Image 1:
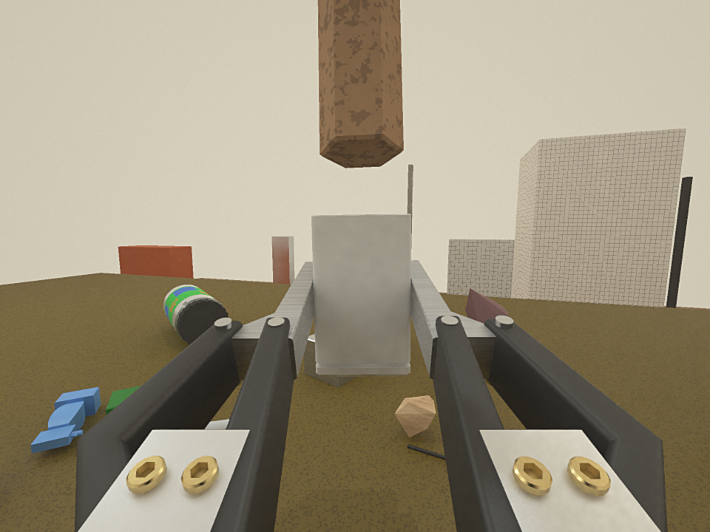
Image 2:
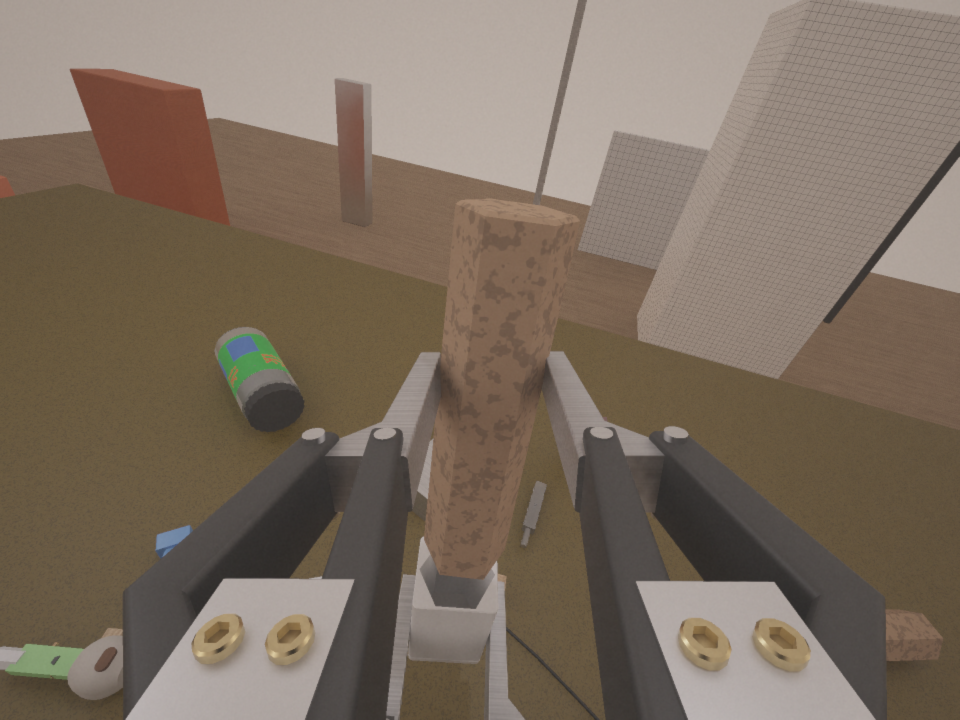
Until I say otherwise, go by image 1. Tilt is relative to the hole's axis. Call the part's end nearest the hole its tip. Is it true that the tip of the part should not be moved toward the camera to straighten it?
Yes
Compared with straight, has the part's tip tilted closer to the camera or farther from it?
Closer to the camera.
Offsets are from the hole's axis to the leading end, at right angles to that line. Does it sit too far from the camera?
No.
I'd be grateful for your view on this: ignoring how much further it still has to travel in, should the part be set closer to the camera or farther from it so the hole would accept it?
farther
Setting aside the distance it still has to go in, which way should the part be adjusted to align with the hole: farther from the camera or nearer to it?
Farther
